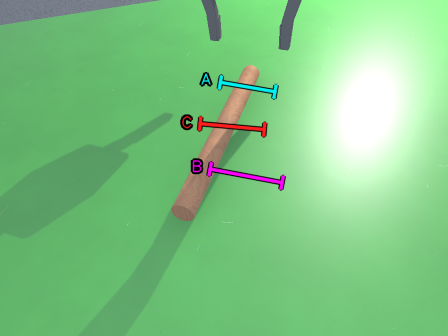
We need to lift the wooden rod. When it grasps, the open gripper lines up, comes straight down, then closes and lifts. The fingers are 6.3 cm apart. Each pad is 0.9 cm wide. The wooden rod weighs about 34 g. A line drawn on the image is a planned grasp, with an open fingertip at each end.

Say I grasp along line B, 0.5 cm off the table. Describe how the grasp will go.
A finger hits the wooden rod on the way in.
